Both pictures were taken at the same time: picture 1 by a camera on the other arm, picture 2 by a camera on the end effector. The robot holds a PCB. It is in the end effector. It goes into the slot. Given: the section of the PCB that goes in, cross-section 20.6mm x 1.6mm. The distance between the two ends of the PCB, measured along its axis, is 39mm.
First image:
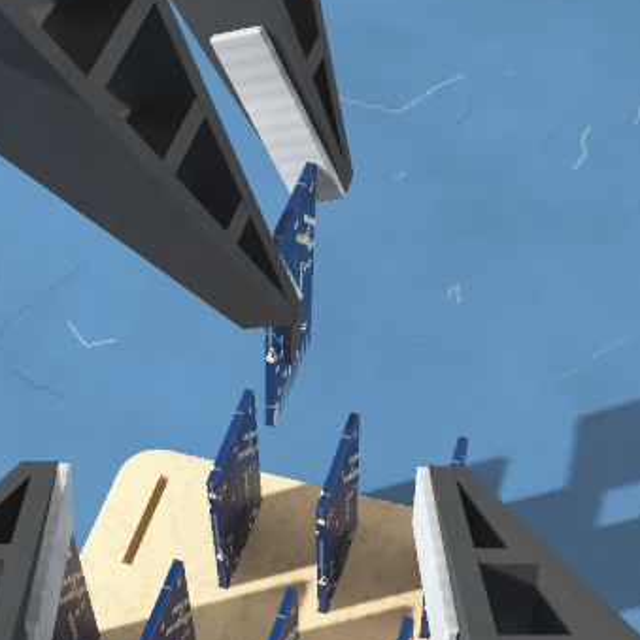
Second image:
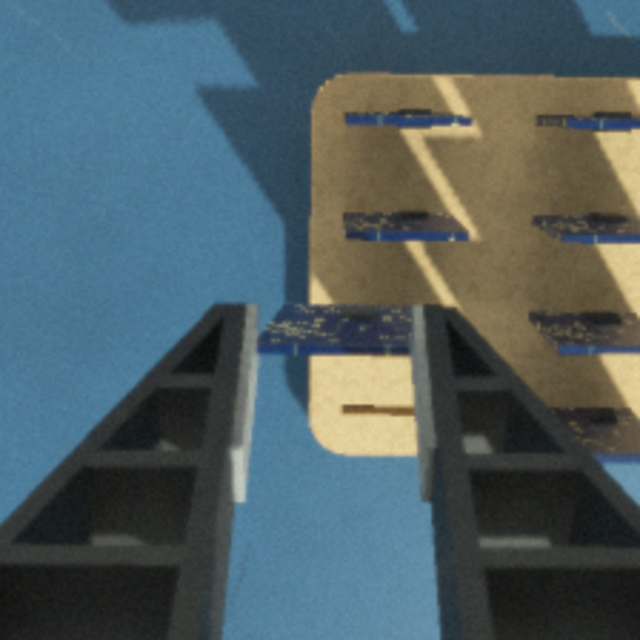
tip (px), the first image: (288, 382)
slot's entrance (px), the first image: (146, 518)
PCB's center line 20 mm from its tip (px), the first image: (290, 295)
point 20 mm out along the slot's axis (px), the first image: (134, 455)
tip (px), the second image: (347, 309)
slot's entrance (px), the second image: (394, 410)
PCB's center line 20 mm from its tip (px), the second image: (340, 328)
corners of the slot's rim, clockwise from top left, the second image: (340, 405), (448, 406), (448, 415), (340, 415)
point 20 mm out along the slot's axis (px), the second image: (399, 437)
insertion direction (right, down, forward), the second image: [-0.03, -0.17, 0.99]
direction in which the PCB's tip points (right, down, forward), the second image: [0.03, -0.14, 0.99]
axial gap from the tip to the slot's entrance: 37.4 mm
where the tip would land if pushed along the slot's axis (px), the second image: (346, 277)
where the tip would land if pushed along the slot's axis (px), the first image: (293, 509)
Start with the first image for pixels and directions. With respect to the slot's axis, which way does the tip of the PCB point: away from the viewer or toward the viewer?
toward
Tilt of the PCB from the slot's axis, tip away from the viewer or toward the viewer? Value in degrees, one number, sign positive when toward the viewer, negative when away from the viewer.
+3
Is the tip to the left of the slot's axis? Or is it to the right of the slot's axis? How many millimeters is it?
27.6 mm right
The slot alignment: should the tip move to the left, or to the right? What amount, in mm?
27.6 mm left
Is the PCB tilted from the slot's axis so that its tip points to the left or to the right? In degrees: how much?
3° left
